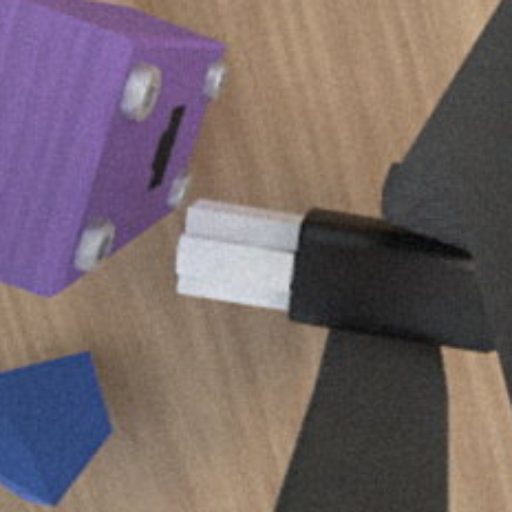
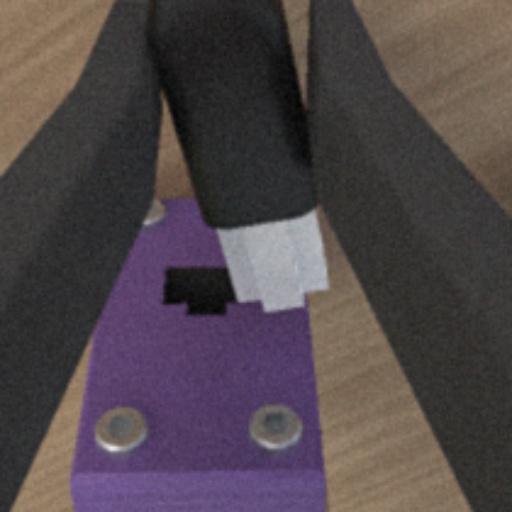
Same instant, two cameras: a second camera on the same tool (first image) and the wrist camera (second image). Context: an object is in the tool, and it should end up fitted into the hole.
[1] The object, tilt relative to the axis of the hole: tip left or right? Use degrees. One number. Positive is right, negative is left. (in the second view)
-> 11
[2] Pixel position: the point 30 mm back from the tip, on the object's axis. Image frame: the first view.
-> (408, 280)
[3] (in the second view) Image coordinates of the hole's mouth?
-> (207, 284)
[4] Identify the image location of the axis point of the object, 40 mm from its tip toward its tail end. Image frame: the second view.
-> (215, 14)
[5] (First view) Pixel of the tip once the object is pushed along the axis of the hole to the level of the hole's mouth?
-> (130, 224)
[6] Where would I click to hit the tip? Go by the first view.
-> (187, 244)
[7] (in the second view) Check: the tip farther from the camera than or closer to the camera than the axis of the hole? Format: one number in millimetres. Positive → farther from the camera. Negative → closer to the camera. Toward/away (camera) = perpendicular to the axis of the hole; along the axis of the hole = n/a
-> -6.9
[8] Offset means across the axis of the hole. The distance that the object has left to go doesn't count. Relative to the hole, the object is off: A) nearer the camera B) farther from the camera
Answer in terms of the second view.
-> A
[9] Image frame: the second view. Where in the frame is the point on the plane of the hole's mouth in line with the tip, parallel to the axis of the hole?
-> (281, 321)
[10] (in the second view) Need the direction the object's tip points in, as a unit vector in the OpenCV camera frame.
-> [0.20, 0.82, 0.53]
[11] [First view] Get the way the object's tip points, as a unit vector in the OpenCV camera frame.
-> [-0.99, -0.16, -0.02]
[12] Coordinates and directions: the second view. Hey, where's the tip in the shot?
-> (282, 278)
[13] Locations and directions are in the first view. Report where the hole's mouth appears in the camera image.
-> (167, 147)
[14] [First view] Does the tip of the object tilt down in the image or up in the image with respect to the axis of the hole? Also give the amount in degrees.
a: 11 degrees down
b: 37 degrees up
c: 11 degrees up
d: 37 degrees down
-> a
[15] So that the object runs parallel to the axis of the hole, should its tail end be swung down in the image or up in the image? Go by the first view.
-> Down
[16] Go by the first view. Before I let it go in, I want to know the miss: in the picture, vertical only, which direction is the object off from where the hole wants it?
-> Down
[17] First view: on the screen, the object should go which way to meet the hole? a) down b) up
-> b
